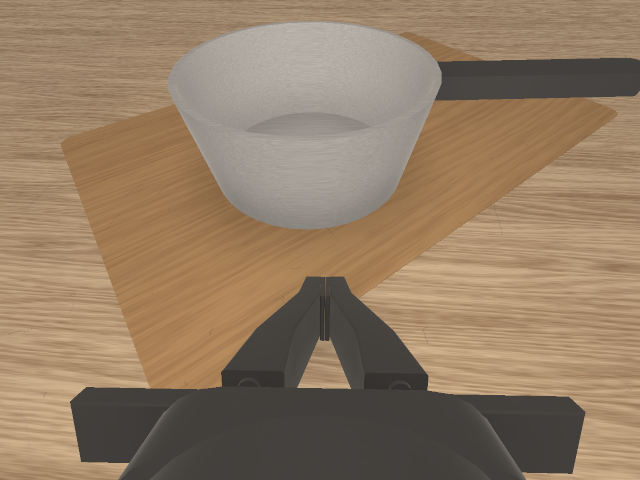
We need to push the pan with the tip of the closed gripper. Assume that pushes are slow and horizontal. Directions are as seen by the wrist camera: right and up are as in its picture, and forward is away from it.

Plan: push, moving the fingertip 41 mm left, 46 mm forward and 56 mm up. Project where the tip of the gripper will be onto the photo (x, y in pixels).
(259, 197)

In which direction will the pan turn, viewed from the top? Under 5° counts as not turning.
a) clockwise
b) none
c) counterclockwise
a
